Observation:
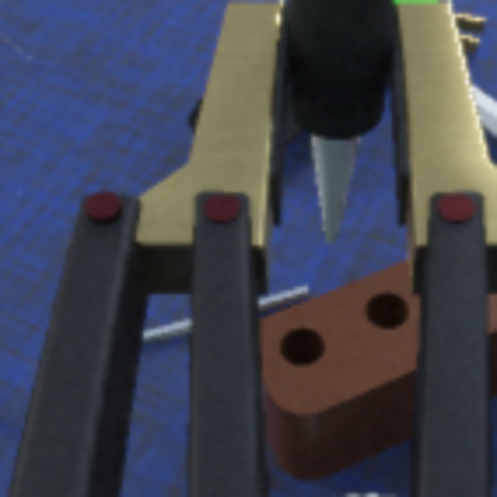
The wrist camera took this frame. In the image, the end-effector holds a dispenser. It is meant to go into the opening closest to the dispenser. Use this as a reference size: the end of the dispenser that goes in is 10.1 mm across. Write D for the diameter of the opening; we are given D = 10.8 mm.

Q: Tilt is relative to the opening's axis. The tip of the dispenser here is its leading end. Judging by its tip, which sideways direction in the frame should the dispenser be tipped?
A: Right
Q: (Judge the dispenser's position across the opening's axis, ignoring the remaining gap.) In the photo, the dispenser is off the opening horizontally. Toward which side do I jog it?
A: The left side
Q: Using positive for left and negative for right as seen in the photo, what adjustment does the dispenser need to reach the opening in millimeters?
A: +7.0 mm
